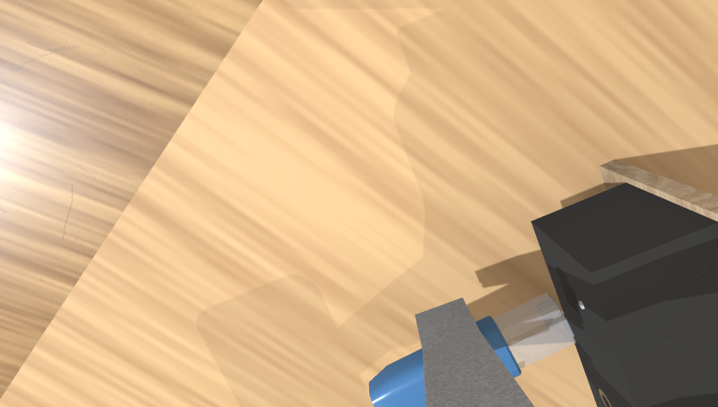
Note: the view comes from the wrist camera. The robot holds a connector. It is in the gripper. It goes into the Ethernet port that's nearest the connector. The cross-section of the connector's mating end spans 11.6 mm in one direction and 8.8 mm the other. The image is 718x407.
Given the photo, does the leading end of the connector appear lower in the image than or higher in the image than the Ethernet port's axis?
lower

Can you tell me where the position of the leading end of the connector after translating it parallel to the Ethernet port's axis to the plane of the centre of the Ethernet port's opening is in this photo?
[578, 310]

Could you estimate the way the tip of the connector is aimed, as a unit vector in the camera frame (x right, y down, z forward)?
[0.88, -0.47, -0.11]

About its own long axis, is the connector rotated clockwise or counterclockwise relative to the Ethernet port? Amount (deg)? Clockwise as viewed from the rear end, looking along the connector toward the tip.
3° counterclockwise

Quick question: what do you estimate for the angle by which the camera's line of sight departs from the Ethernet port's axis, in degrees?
78

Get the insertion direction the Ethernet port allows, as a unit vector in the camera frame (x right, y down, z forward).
[0.92, -0.39, -0.09]

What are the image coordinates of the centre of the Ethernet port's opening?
[566, 288]

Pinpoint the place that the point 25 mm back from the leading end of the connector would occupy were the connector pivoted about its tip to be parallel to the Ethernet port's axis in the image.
[466, 353]

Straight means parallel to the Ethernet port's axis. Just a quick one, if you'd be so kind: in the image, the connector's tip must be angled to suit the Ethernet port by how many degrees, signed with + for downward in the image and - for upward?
+4°

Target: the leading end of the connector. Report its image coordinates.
[561, 316]

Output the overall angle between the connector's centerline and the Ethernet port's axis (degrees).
5
